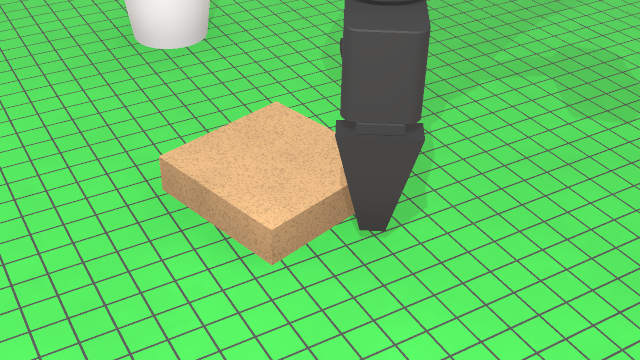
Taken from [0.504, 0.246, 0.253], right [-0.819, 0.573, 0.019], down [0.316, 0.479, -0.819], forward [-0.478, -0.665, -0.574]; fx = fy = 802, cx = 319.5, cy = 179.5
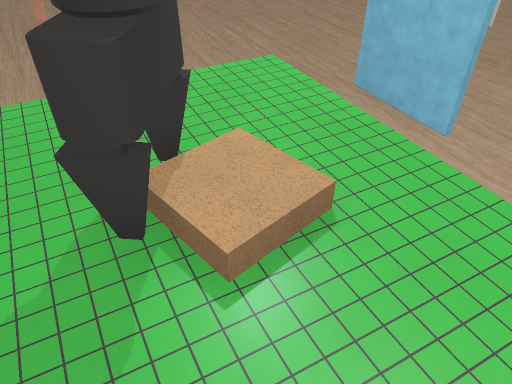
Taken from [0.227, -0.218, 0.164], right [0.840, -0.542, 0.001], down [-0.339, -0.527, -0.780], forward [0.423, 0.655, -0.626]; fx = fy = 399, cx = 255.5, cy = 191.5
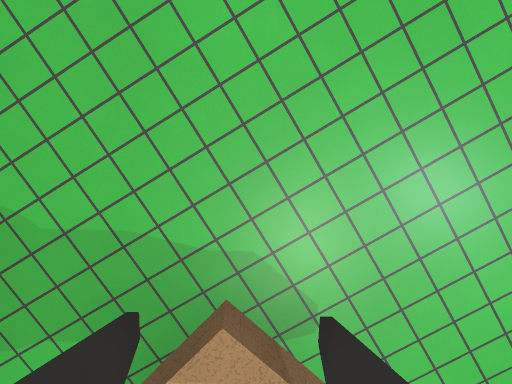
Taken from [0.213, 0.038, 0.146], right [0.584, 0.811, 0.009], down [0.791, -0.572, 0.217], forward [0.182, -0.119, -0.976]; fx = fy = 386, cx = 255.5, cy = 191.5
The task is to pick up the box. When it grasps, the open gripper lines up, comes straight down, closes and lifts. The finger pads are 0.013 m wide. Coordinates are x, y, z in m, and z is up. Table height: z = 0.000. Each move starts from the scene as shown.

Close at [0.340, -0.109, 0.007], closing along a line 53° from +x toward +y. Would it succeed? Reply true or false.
false

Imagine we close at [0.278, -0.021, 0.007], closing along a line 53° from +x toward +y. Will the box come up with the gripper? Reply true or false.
false
